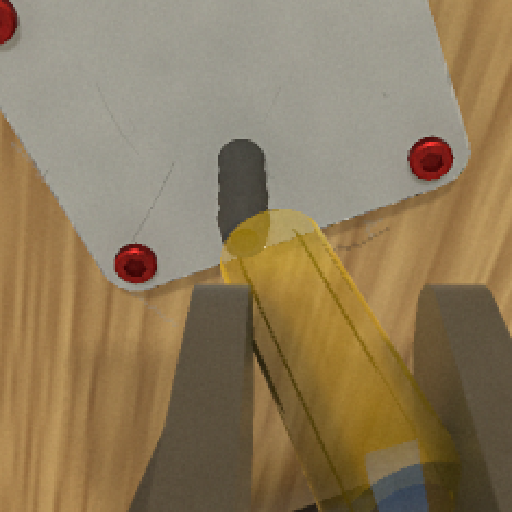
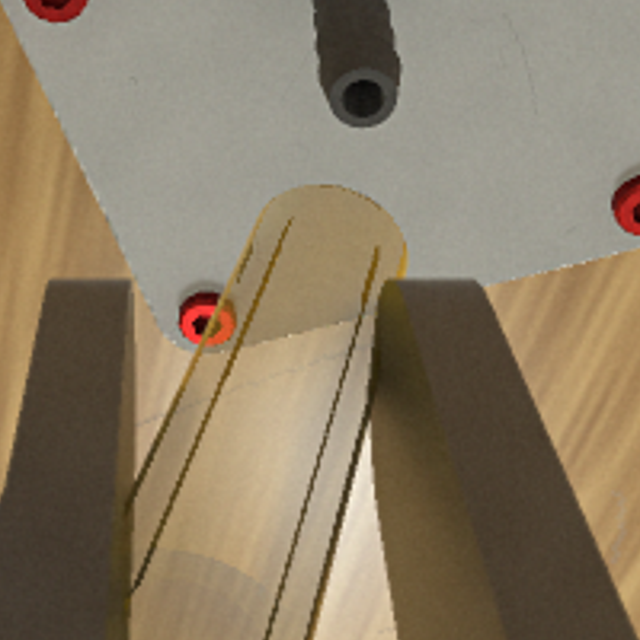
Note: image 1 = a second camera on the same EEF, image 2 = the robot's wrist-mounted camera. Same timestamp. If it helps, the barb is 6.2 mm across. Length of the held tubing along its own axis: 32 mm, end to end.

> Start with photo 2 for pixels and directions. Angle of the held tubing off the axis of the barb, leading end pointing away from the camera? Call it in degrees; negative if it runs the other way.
3

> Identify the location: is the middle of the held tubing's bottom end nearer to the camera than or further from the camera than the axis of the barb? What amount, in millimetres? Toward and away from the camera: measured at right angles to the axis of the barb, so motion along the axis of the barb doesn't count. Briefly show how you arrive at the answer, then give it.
Photo 2: leading end at (329, 249), barb at (363, 98)
Photo 1: leading end at (271, 253), barb at (244, 240)
Let g be the gap along the axis, d the offset away from photo 2's camera, and s the offset to the right in photo 2
s ≈ -3.4 mm
In photo 2 it looks 9.6 mm out along the axis: 0.47 g + 0.88 d + 0.04 s = 9.6
In photo 1 it looks 1.4 mm out along the axis: 0.55 g - 0.82 d + 0.12 s = 1.4
Solving: g = 11.0 mm, d = 5.2 mm
Final answer: further, 5.2 mm

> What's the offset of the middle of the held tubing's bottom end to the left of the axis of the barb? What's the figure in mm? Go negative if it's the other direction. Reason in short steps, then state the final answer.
Leading end at (329, 249), barb at (363, 98)
Gap along the axis ≈ 11.0 mm
Pushed straight on, it lands at (323, 164)
Its miss has a component of 46.8 px to the left
Scale that way ≈ 13.89 px/mm
Offset = 46.8 / 13.89 = 3.4 mm
Final answer: 3.4

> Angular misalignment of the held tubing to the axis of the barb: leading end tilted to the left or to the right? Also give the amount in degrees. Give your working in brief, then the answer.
Leading end at (329, 249)
30 mm back along its center line: (203, 603)
If it were straight, that would be at (357, 629)
The difference has a component of 151.0 px to the left
At about 21.84 px/mm, that's 151.0 / 21.84 = 6.9 mm
Its back end leans asin(6.9 / 30) = 13° that way, so its leading end points to the right
Final answer: right, 13°
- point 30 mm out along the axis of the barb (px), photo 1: (253, 446)
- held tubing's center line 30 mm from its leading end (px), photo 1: (398, 498)
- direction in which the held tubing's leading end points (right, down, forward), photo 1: [-0.29, -0.50, 0.81]
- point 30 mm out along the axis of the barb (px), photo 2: (402, 377)
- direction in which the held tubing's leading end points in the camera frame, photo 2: [0.29, -0.49, 0.82]
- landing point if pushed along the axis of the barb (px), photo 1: (266, 195)

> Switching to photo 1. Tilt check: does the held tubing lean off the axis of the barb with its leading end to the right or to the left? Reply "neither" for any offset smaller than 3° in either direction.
left
